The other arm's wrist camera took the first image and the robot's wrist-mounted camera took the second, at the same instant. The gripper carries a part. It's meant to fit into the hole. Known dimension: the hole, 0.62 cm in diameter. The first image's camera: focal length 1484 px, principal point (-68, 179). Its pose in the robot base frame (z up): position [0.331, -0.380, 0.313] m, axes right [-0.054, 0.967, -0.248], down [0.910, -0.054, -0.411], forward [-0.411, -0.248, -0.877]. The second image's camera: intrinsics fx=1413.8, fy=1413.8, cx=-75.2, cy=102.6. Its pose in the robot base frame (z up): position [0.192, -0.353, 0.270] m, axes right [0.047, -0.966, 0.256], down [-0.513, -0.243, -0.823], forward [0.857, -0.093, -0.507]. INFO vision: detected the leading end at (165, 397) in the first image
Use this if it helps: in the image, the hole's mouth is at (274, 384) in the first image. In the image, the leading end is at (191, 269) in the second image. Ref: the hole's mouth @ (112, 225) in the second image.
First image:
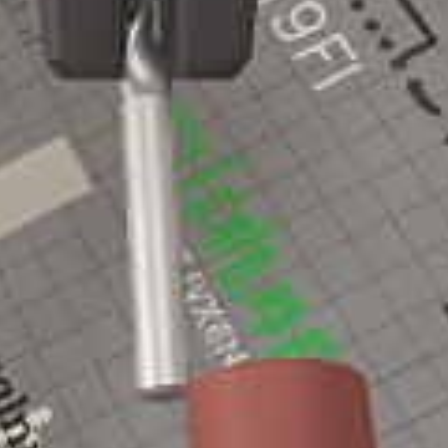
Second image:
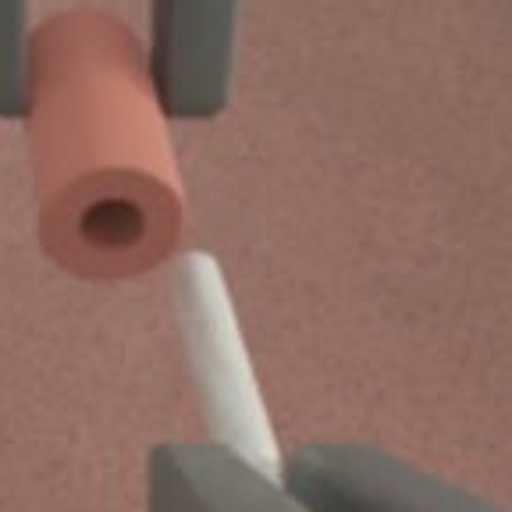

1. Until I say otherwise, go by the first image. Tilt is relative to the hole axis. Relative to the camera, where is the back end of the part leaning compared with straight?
Toward the camera
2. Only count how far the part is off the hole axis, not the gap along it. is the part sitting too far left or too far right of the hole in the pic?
too far left
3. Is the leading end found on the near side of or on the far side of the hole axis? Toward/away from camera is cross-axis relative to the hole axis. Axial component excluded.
far side
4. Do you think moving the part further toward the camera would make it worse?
No
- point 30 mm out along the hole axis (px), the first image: (240, 46)
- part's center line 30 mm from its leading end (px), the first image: (143, 61)
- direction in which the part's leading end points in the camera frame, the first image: [0.00, 0.92, -0.38]
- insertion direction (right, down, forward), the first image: [0.00, 0.90, -0.43]
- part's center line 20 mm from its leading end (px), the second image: (235, 416)
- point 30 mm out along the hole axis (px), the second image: (161, 472)
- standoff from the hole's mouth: 0.4 mm
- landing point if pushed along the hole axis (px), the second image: (191, 267)
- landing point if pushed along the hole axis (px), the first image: (165, 402)
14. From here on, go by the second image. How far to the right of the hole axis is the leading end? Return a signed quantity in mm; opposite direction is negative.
6.1
